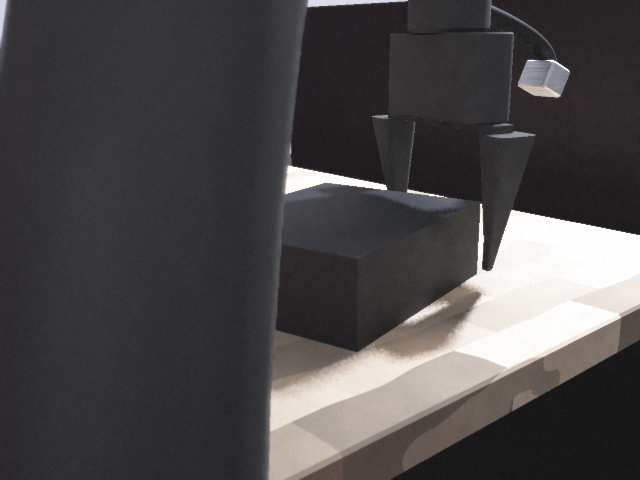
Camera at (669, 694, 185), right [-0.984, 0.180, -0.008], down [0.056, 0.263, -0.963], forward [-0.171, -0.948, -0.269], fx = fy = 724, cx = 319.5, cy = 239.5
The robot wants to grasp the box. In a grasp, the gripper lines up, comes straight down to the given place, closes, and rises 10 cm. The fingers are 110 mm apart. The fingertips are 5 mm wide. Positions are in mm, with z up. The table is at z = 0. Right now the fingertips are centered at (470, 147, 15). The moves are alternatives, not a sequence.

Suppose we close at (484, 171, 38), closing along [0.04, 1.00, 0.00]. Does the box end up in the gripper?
No

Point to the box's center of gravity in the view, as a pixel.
(338, 251)

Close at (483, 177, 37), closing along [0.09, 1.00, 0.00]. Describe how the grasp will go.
It slips out as the fingers close.
